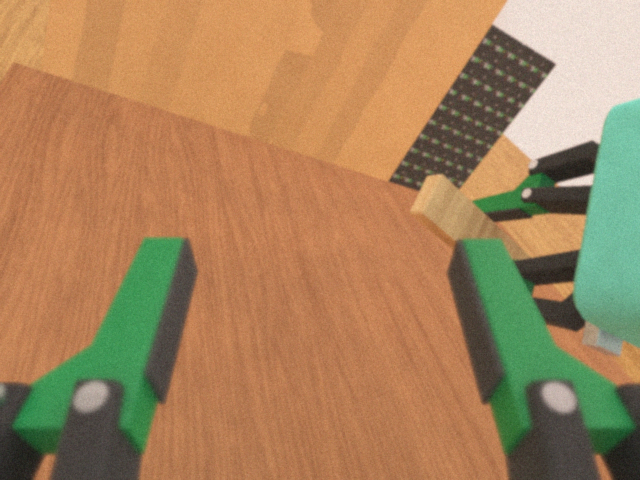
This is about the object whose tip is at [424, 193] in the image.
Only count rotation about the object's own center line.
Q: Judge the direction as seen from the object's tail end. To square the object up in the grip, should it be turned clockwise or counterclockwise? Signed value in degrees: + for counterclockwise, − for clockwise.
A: -5
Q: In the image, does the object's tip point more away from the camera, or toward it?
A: Toward
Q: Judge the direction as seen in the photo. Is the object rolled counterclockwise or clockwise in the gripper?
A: Clockwise
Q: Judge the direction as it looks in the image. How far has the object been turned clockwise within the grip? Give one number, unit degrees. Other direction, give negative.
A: 5
